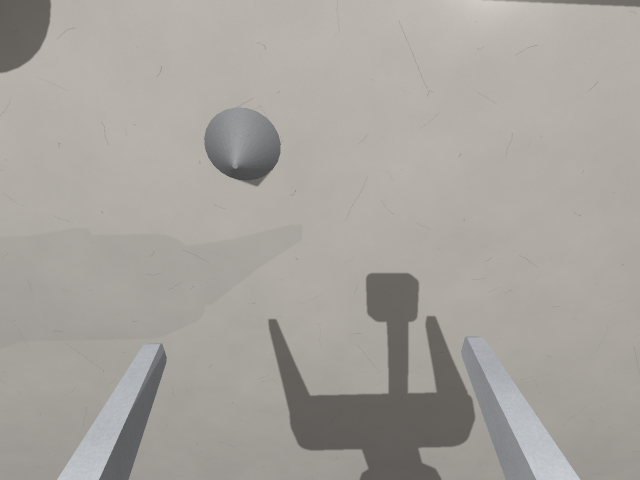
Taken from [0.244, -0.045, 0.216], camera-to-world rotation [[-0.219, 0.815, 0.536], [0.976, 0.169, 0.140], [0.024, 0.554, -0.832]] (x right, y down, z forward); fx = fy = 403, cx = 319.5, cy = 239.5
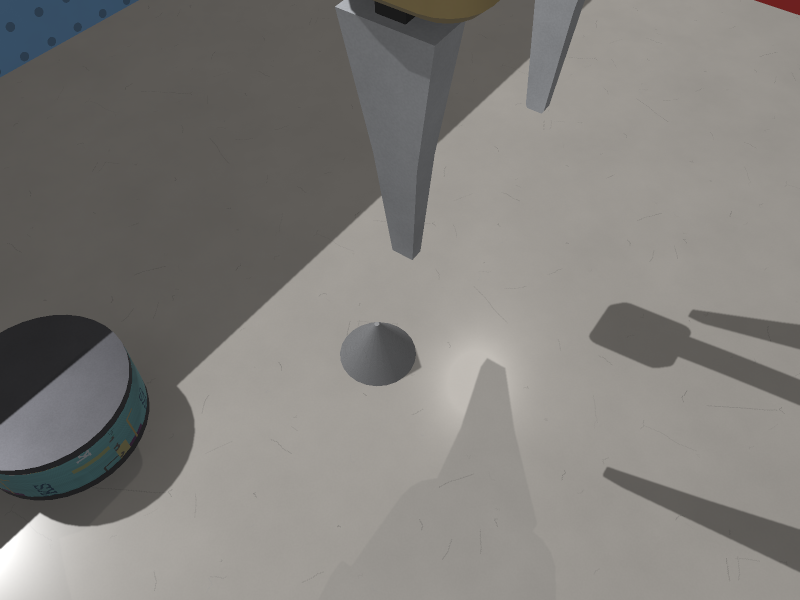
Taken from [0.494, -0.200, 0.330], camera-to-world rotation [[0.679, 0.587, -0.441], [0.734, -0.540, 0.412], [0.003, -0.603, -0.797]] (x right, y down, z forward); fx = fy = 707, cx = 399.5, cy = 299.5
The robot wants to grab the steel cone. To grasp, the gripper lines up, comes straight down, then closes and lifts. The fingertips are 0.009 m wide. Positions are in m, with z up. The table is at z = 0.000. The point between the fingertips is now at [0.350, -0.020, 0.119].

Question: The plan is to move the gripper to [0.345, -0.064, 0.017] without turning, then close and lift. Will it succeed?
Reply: No
